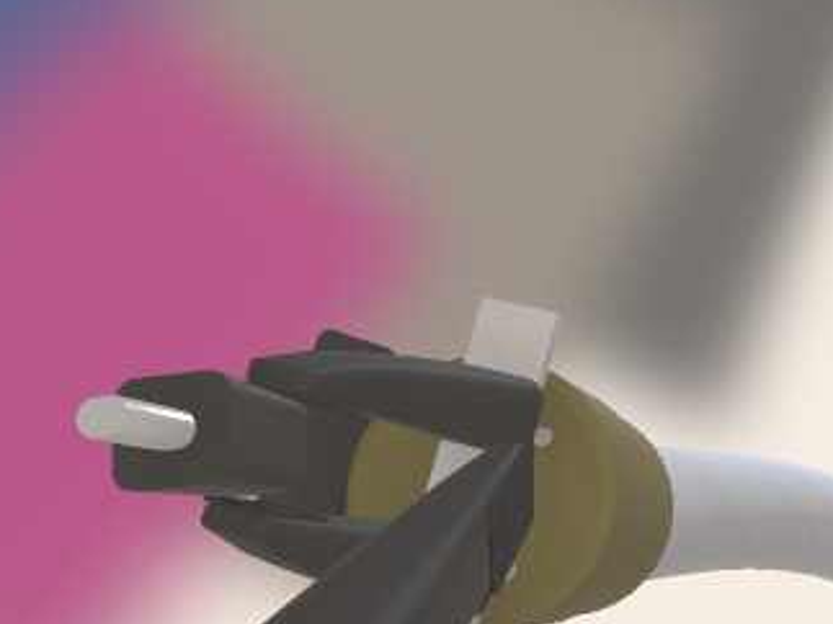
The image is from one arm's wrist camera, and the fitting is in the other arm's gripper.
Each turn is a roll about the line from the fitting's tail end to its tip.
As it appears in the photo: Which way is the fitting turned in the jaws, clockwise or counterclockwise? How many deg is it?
Counterclockwise, 19 degrees
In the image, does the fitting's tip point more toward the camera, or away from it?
Toward
